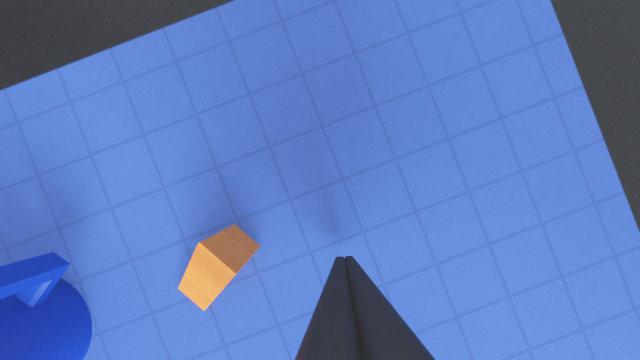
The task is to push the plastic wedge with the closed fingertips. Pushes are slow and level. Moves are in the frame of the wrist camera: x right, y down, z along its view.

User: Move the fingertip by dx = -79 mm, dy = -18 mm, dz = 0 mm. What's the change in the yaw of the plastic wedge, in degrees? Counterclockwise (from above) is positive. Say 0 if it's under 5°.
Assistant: 56

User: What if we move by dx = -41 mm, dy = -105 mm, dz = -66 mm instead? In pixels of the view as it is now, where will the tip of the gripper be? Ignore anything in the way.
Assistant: (244, 22)

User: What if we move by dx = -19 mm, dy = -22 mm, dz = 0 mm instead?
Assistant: (312, 224)

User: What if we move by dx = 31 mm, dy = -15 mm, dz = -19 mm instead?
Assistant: (406, 244)
